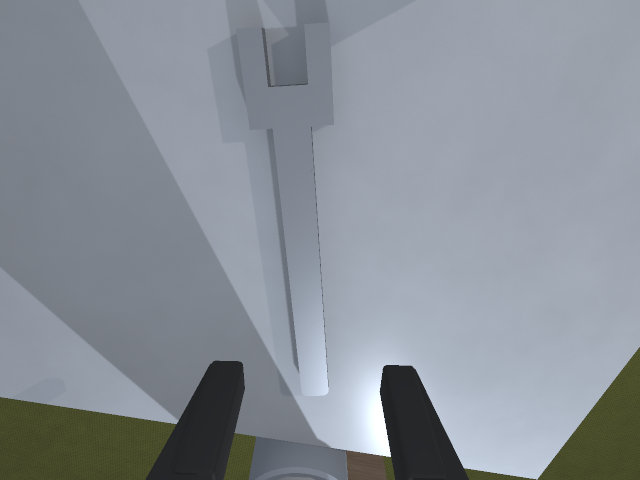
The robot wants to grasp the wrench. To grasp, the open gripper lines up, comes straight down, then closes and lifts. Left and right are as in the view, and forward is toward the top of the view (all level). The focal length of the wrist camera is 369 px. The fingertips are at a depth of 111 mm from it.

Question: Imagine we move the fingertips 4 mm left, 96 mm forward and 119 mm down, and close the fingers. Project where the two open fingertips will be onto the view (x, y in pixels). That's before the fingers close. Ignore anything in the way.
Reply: (264, 36) and (349, 39)

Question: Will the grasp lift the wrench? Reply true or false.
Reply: false

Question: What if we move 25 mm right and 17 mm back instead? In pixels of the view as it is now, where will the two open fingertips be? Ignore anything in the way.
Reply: (327, 416) and (454, 419)

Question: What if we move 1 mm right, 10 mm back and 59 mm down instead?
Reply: (272, 291) and (362, 294)
